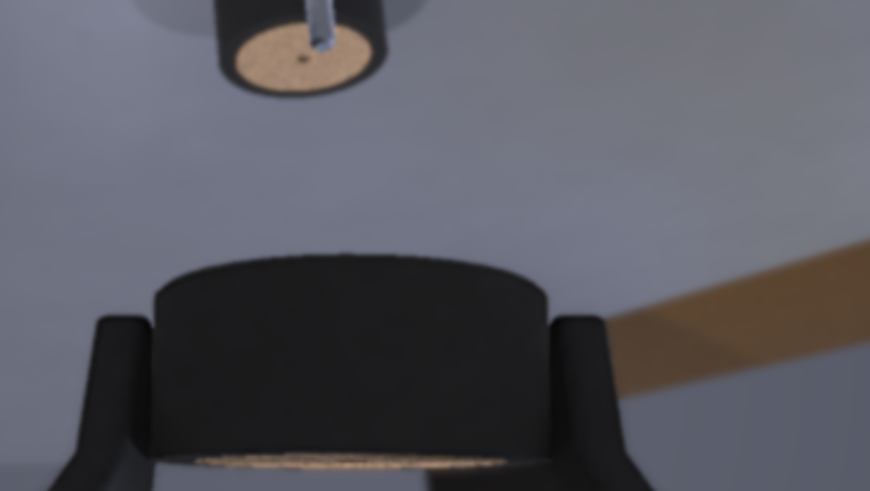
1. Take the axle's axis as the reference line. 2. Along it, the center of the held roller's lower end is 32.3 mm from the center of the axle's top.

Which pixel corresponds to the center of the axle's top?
[323, 47]
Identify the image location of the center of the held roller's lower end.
[350, 298]
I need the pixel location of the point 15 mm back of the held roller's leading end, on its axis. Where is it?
[350, 428]
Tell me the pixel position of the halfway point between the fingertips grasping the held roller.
[350, 345]
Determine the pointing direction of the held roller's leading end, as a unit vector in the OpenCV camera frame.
[0.00, -0.99, 0.13]
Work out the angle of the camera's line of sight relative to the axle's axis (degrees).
61°
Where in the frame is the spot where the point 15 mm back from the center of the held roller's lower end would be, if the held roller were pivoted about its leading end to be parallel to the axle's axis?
[364, 426]
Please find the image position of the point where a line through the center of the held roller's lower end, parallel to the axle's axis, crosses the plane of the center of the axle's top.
[323, 42]
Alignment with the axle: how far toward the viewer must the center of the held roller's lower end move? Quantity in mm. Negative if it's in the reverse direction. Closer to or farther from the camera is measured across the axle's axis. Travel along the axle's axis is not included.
-1.2
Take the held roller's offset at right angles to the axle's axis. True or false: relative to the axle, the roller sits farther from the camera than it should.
False
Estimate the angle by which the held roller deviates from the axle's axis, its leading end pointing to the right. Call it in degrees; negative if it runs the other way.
6
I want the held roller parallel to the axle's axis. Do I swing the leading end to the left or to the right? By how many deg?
left, 6°
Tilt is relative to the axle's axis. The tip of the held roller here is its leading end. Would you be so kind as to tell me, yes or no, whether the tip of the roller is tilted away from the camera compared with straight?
No
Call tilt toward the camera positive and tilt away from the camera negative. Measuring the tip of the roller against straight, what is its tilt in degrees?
+4°
